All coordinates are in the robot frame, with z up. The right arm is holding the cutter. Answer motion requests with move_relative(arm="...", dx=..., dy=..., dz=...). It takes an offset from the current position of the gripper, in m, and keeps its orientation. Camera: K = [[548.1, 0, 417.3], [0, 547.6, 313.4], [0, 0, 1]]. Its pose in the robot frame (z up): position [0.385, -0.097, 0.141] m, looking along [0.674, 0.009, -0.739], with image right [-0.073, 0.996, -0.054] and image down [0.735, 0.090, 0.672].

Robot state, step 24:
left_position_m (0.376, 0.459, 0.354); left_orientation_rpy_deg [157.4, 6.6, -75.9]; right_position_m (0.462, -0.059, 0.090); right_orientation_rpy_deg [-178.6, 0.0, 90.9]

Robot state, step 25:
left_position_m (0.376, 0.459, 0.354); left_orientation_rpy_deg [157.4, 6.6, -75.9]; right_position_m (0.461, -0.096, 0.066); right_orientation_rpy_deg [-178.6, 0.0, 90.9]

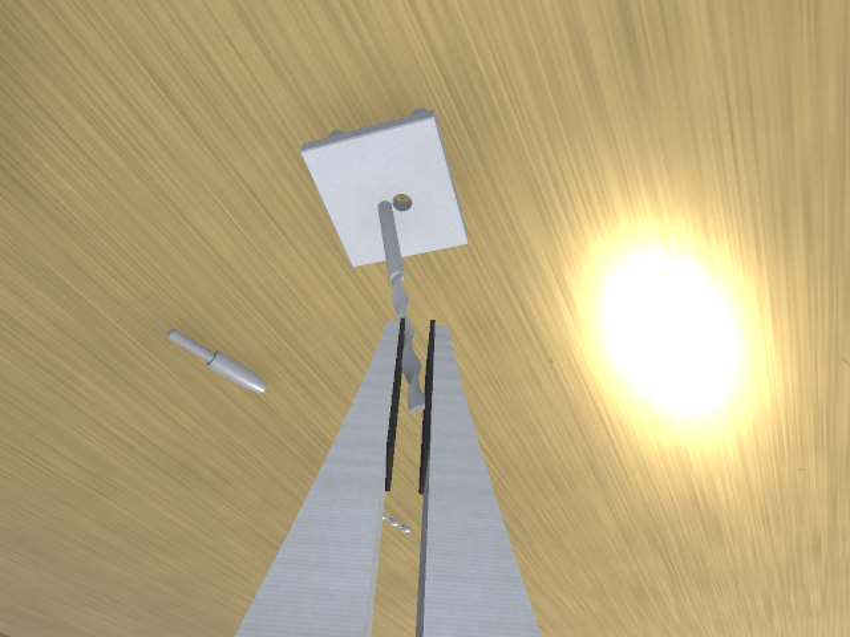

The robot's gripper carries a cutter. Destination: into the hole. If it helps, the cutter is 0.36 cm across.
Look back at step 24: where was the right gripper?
(0.462, -0.059, 0.090)
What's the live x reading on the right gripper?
0.461
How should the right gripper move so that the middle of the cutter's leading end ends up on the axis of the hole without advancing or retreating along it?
move_relative(arm="right", dx=0.001, dy=0.004, dz=0.000)
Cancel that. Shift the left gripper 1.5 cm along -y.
move_relative(arm="left", dx=0.000, dy=-0.015, dz=0.000)
